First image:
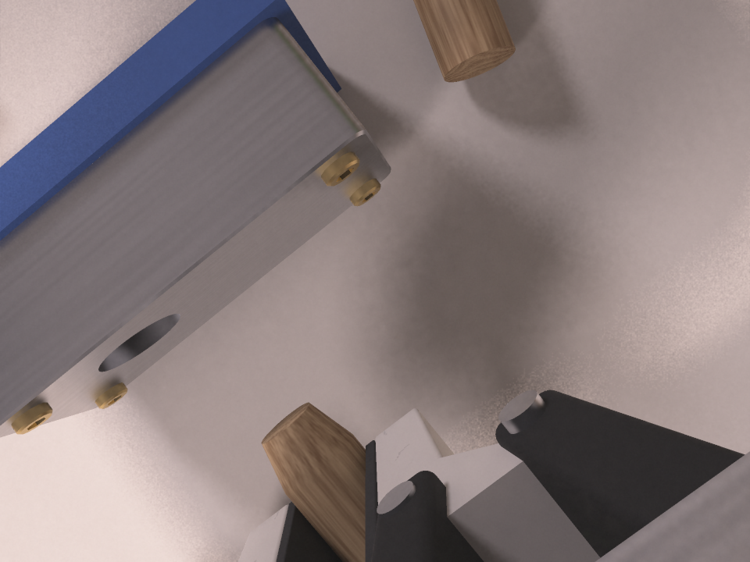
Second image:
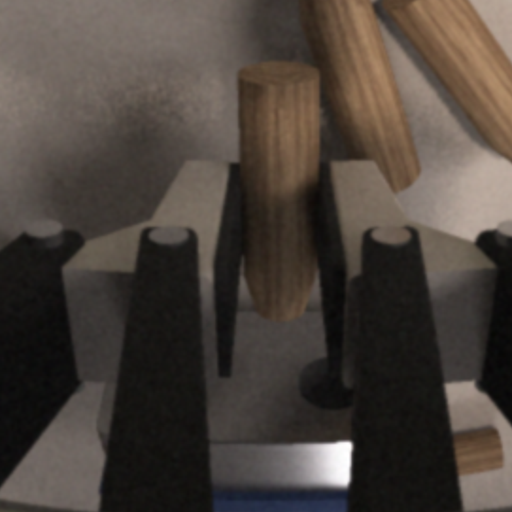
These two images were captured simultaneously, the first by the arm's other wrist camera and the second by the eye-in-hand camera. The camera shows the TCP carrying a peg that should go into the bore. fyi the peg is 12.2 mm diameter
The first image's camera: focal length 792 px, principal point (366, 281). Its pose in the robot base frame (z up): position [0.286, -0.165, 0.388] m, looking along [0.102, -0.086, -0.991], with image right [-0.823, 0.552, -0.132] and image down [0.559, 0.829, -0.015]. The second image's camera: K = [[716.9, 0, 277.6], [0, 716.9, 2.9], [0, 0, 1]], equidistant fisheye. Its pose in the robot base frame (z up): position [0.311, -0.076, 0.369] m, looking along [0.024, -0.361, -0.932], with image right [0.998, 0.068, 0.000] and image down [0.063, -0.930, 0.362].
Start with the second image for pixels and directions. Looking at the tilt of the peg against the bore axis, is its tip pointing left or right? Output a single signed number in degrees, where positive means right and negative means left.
0.8
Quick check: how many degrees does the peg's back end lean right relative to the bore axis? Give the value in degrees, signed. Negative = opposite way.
-0.8
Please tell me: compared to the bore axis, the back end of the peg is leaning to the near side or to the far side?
far side
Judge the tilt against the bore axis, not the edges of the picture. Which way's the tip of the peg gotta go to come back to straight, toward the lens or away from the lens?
Away
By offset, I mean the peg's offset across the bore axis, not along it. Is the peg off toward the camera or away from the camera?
toward the camera
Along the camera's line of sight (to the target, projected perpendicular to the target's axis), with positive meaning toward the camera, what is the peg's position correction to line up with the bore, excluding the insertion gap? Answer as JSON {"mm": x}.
{"mm": -0.8}
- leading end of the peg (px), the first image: (285, 422)
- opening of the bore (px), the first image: (140, 342)
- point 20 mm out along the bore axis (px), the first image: (224, 457)
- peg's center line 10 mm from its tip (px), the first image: (331, 477)
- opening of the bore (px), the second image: (333, 382)
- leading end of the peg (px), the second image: (280, 307)
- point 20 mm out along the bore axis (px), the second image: (338, 311)
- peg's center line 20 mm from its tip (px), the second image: (279, 204)
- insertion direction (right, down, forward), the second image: [0.00, 0.93, 0.36]
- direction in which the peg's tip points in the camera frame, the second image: [0.01, 0.98, 0.19]
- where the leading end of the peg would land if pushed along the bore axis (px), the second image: (280, 383)
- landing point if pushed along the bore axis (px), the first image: (193, 299)
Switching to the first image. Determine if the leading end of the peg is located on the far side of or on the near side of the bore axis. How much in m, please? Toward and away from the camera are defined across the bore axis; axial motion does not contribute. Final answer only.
0.0034 m to the near side
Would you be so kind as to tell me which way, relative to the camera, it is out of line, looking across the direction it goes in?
Toward the camera
